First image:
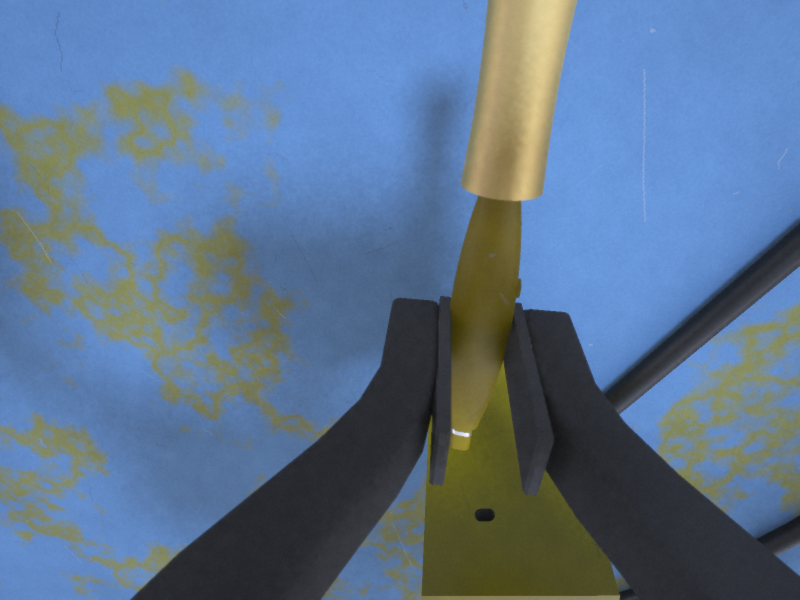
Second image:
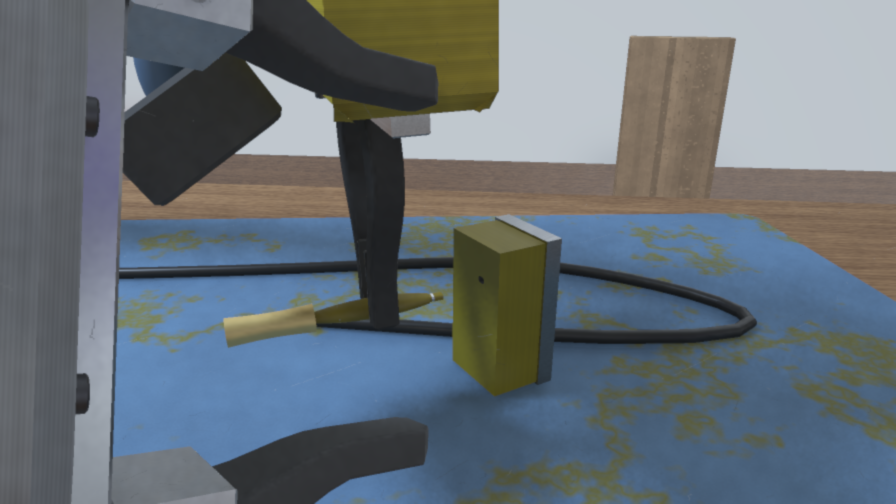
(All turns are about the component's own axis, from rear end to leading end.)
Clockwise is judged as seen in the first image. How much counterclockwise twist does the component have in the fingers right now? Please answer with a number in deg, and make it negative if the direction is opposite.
-7
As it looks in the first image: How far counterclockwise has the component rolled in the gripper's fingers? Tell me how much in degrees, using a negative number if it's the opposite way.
-7
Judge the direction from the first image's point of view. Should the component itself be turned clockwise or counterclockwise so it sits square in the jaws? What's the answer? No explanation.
counterclockwise
